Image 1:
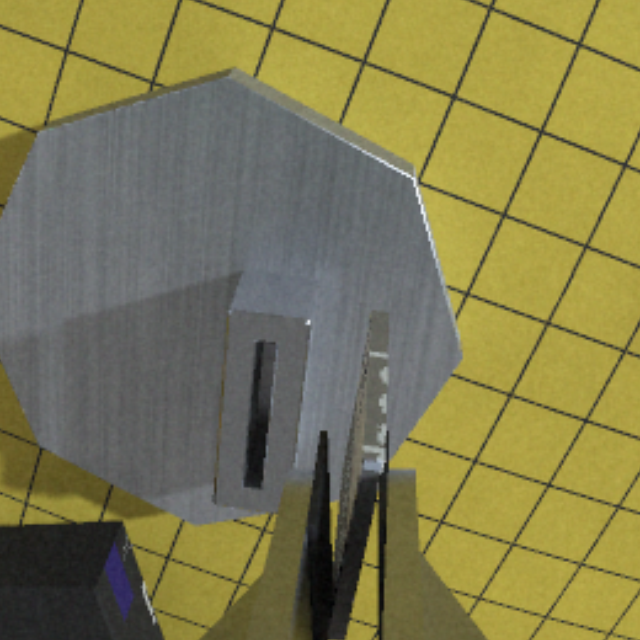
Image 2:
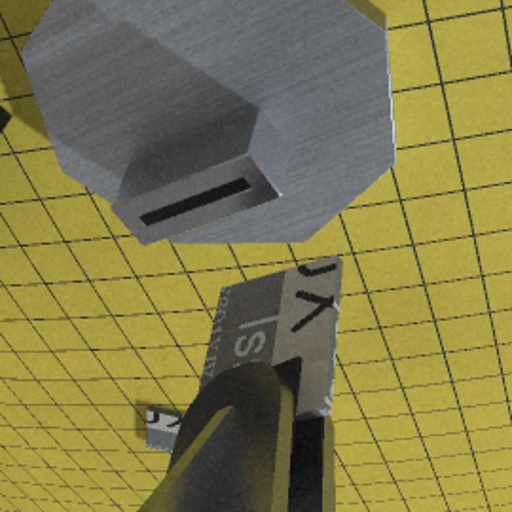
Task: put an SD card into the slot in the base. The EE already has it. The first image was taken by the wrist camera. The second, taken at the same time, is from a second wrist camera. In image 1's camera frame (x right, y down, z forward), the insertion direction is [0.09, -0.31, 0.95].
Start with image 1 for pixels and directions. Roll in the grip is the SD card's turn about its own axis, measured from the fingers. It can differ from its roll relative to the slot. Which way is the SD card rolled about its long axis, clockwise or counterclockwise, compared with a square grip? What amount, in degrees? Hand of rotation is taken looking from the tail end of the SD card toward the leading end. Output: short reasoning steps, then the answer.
Across its leading end, its midline runs from (356, 393) to (373, 396)
Square in the fingers, that would run from (356, 395) to (373, 395)
So it's rolled about 10° clockwise
So: 10° clockwise

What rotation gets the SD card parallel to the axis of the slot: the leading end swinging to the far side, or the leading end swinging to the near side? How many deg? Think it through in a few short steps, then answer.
If it were straight, the SD card would be seen about 30° from end-on
It's seen about 30° from end-on
Its tail end leans 30 - 30 = 0°
So: 0°

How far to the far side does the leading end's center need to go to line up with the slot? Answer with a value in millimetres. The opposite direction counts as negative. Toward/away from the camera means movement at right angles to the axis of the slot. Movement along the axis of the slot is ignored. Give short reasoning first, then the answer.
Image 1: leading end at (364, 395), slot at (259, 419)
Image 2: leading end at (280, 274), slot at (192, 204)
Let g be the gap along the axis, d the offset away from image 1's camera, and s the offset to the right in image 1
s ≈ 13.3 mm
In image 1 it looks -6.0 mm out along the axis: 0.54 g + 0.84 d - 0.07 s = -6.0
In image 2 it looks 18.6 mm across the axis (right is positive): -0.69 d + 0.72 s = 18.6
Solving: g = 11.0 mm, d = -13.1 mm
So: 13.1
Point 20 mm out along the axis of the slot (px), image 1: (238, 503)
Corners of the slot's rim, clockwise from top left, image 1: (256, 342), (276, 344), (261, 490), (243, 487)
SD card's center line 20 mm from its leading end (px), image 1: (358, 487)
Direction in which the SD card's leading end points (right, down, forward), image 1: [0.09, -0.31, 0.95]
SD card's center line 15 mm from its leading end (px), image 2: (270, 340)
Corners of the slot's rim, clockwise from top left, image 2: (137, 217), (242, 178), (250, 188), (146, 227)
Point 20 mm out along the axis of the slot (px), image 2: (168, 282)
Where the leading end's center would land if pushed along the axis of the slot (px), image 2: (287, 233)
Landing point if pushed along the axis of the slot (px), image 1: (367, 354)

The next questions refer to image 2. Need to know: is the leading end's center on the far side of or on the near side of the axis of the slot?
Far side

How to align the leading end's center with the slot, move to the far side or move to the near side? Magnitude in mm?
1.5 mm to the near side
